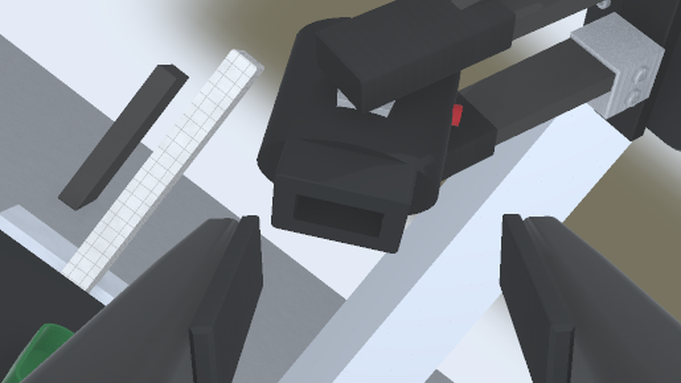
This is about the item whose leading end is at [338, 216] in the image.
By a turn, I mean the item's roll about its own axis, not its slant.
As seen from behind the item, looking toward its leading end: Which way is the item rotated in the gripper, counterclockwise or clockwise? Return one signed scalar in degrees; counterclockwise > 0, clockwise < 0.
8
